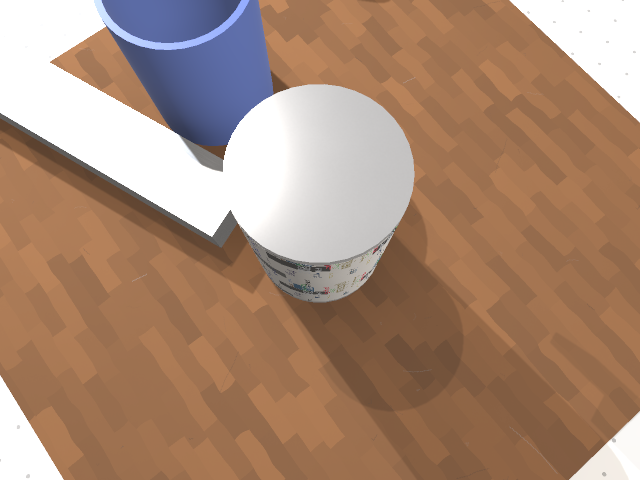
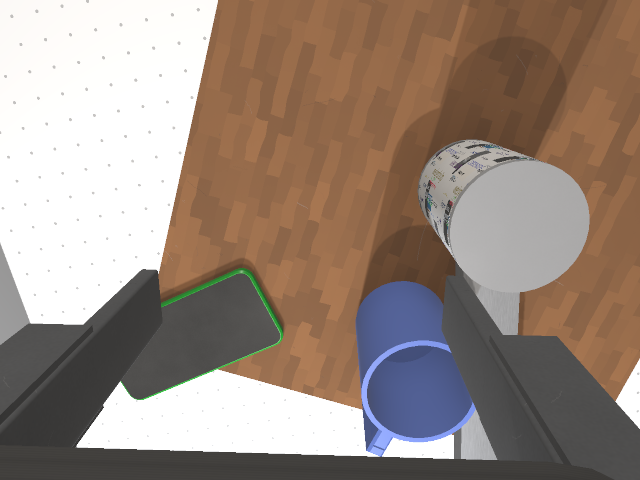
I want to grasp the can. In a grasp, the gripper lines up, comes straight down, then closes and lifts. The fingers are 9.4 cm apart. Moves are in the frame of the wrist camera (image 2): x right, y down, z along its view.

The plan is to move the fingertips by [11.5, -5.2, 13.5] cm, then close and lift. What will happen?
It's held firmly, and lifts cleanly.

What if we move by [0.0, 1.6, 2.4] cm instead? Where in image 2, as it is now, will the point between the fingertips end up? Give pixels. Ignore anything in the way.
[303, 333]

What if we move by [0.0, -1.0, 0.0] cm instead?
[301, 268]

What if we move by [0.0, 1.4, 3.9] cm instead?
[304, 321]

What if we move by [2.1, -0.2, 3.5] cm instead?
[356, 284]
